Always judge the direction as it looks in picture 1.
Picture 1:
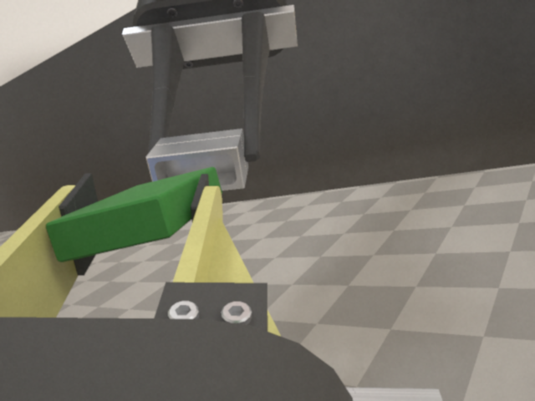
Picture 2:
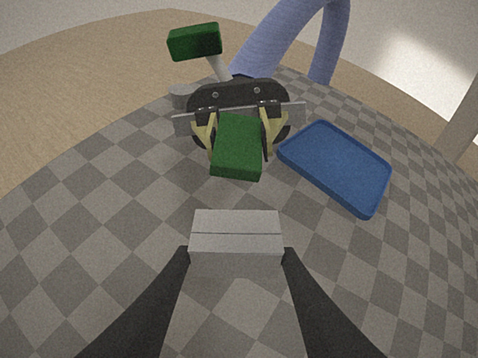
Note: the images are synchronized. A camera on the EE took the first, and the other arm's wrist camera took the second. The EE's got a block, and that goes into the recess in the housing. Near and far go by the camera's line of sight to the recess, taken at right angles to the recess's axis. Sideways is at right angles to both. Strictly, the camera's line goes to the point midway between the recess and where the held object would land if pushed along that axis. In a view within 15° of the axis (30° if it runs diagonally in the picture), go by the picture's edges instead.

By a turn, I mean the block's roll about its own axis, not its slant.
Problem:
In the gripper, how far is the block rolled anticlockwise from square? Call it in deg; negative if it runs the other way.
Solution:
15

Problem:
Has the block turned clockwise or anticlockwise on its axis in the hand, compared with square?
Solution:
Anticlockwise

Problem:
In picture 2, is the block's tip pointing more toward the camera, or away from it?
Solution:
Toward
